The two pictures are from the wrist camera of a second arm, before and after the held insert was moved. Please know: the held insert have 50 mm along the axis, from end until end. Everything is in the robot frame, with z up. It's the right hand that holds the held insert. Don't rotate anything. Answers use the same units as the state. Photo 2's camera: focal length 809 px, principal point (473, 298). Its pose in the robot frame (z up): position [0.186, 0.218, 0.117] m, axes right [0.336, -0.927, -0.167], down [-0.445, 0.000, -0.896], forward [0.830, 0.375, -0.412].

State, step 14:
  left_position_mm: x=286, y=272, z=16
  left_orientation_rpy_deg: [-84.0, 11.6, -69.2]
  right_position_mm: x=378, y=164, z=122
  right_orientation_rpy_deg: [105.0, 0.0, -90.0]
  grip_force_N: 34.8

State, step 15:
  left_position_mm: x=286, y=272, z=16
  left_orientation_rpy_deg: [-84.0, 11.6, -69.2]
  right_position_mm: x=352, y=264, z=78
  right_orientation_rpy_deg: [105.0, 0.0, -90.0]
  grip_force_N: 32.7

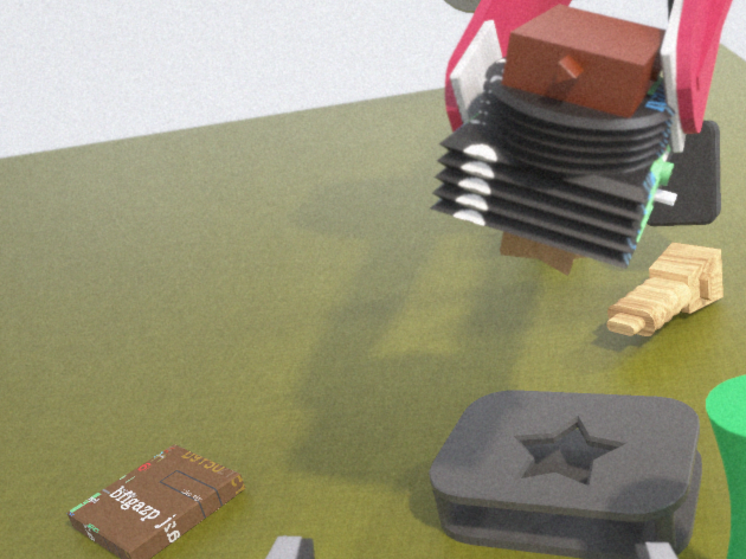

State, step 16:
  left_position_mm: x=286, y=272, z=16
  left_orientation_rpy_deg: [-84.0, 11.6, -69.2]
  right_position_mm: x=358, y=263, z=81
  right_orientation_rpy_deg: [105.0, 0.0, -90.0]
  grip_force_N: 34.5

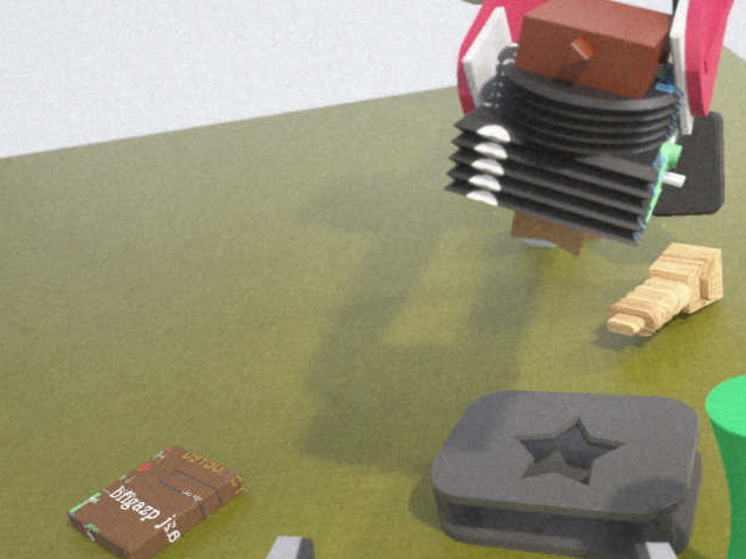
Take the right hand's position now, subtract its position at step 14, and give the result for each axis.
x=-20, y=99, z=-41
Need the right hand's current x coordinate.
358
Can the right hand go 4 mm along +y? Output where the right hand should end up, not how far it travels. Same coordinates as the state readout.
x=358, y=267, z=81
